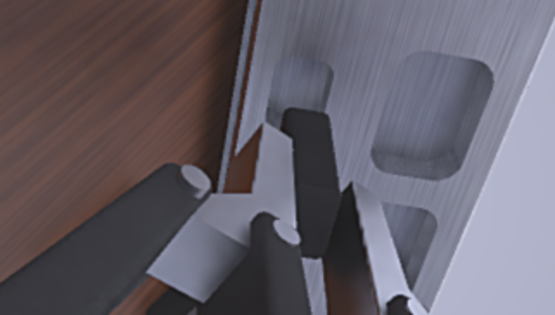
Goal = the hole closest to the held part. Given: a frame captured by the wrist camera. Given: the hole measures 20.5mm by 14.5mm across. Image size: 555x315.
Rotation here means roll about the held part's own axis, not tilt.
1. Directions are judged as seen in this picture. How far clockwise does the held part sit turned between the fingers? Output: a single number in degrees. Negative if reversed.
-25.9

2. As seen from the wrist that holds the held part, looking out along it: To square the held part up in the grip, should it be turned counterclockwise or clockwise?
Clockwise

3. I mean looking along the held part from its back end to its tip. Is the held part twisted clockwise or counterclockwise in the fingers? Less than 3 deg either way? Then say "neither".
Counterclockwise
